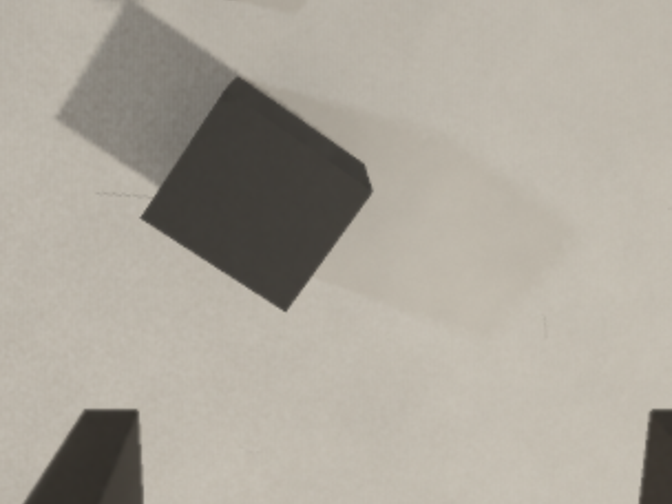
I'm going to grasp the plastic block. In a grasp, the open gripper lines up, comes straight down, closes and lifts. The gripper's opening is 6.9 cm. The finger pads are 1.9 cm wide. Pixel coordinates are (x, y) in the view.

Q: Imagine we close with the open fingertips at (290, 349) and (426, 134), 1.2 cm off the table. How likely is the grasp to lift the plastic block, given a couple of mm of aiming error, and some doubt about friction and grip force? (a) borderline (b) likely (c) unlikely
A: a
